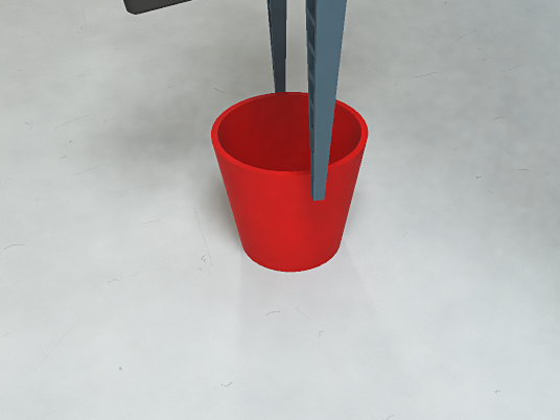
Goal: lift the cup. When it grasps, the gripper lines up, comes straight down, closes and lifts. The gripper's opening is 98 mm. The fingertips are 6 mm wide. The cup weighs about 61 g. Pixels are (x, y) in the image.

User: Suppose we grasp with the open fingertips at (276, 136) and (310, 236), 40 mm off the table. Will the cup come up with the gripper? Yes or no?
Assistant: Yes
